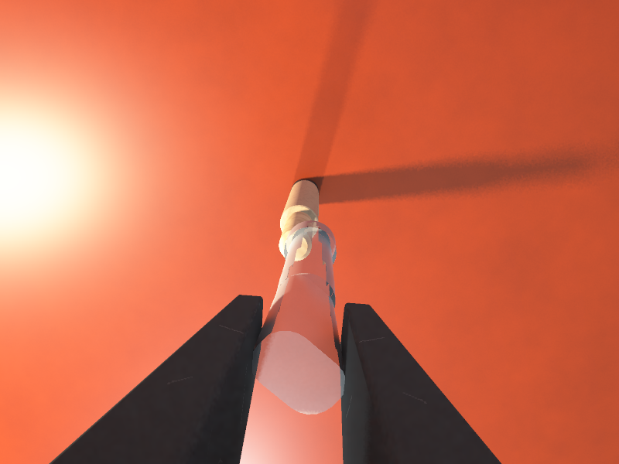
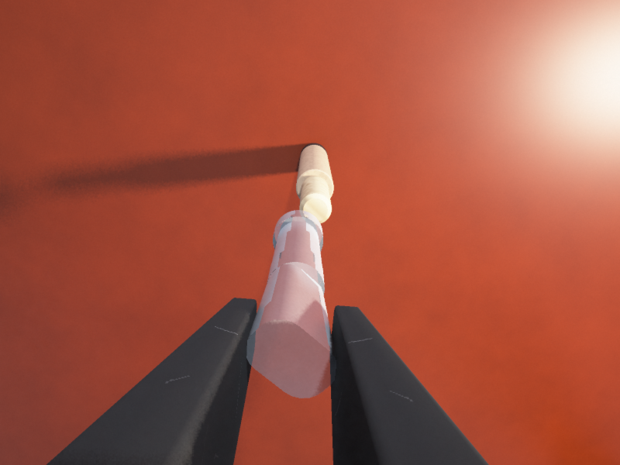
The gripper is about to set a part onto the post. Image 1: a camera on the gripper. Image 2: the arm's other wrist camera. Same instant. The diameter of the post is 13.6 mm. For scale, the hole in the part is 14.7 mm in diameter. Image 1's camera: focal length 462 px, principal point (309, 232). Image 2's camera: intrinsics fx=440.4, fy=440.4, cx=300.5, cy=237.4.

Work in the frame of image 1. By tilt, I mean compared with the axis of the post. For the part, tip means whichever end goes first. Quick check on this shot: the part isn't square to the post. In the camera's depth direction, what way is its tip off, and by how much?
Toward the camera, 1.5°
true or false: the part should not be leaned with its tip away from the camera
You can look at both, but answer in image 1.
false
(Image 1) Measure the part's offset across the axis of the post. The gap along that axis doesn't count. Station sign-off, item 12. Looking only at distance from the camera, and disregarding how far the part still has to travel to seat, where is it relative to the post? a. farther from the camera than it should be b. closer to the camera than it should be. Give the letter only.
b
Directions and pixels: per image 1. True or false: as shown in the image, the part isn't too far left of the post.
True
